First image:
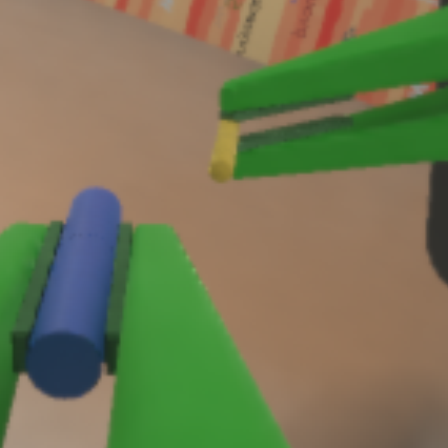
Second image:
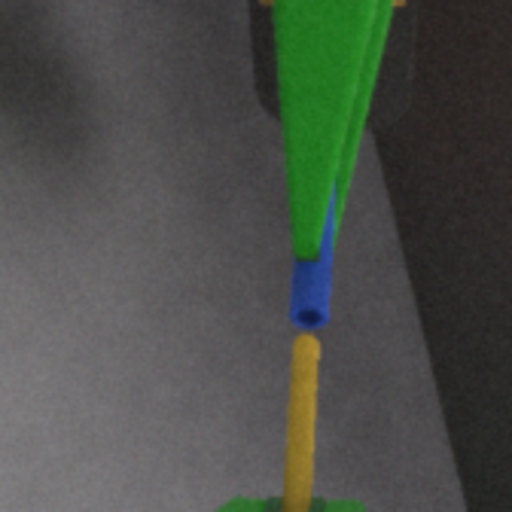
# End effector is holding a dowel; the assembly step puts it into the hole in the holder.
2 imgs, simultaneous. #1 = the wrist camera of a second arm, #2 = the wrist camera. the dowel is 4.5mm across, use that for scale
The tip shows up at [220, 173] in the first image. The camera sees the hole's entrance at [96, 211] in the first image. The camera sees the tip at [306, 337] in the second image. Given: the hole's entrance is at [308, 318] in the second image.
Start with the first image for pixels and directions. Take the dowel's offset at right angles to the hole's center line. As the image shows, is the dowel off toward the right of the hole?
Yes

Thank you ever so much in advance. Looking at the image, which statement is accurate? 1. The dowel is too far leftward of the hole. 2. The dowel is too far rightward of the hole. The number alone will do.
2

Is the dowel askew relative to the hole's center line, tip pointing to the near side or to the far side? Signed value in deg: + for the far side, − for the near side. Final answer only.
0

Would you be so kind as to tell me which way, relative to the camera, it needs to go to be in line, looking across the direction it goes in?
Away from the camera

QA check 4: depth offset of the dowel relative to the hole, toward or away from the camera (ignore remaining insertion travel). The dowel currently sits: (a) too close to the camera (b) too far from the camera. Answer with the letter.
a
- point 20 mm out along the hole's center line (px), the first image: [102, 179]
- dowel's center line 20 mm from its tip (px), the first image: [225, 148]
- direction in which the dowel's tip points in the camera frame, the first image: [-0.10, 0.21, -0.97]
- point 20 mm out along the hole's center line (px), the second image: [303, 400]
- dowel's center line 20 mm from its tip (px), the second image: [300, 427]
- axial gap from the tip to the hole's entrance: 20.1 mm
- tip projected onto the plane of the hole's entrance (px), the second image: [311, 251]
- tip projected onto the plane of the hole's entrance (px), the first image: [227, 204]
